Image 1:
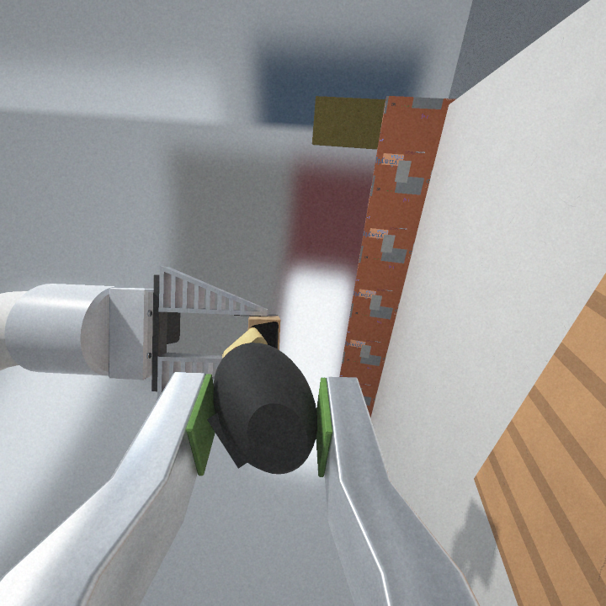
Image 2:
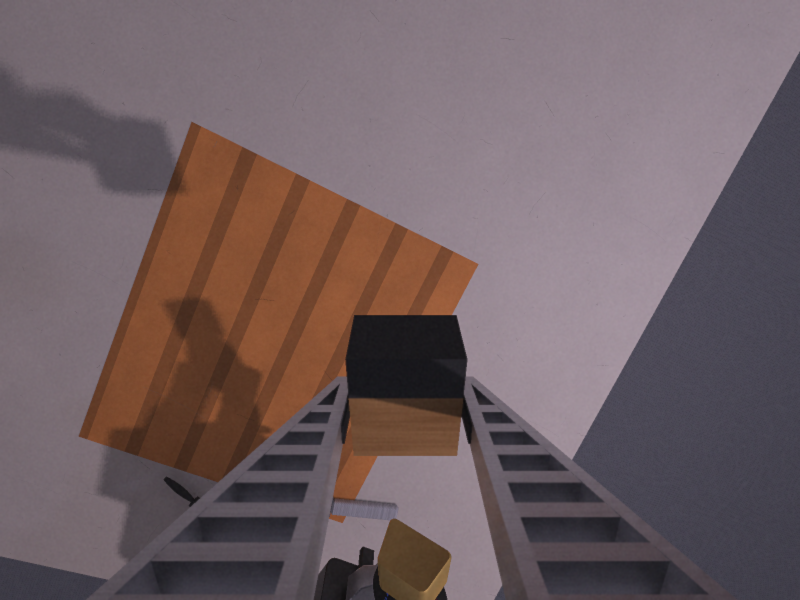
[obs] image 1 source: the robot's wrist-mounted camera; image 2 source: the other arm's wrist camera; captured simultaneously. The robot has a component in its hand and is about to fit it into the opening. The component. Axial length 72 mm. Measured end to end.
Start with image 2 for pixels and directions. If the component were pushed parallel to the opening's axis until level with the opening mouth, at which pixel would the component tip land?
[413, 443]
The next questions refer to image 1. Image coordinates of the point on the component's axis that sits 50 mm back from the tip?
[265, 402]
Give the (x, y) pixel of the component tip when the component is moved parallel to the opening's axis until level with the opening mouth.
[255, 338]
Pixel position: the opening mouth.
[263, 342]
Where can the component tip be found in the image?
[251, 363]
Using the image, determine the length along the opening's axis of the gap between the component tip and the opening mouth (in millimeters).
71.6 mm
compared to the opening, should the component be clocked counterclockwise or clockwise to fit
clockwise
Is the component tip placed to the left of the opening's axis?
Yes
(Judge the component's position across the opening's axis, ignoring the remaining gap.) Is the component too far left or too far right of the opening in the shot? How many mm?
Left, 6.4 mm
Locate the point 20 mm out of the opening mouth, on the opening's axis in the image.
[263, 347]
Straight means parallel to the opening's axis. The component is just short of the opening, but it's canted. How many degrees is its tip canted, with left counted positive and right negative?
+7°
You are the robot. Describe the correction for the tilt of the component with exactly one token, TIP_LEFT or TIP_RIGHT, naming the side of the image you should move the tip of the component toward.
TIP_RIGHT
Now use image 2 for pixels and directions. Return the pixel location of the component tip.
[410, 555]
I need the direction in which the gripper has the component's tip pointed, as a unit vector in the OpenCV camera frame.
[0.00, -0.80, -0.59]
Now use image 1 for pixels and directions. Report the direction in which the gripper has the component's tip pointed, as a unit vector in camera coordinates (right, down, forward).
[-0.27, -0.05, 0.96]
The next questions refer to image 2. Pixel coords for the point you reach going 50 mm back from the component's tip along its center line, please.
[409, 594]
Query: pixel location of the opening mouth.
[404, 429]
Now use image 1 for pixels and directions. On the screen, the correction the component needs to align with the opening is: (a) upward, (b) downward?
(b) downward
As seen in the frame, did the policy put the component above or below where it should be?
Above
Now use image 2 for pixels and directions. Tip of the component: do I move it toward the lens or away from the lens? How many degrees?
Away from the lens, 7°
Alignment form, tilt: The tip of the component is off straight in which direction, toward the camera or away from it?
The tip is off straight by 7° toward the camera.
